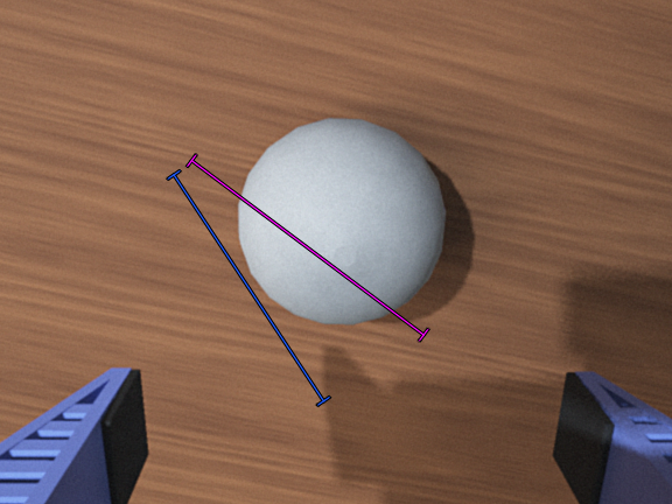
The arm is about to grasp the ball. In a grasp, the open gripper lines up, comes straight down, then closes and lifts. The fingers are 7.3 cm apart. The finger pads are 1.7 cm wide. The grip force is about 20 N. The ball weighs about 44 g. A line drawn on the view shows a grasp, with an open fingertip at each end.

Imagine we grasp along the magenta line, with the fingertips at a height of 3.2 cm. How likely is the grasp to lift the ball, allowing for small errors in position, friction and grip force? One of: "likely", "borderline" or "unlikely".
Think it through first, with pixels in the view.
Open fingertips: (191, 160) and (423, 334)
Way in: clear.
The fingers overlap it by 2.0 cm from their tips.
Width at the pads: 4.9 cm
Once gripped, the pads press on it about 10° from head-on.
Weight: about 44 g
Center of mass: (341, 222), 0.9 cm horizontally from the middle of where it's gripped
The pads can hold that.
Answer: likely
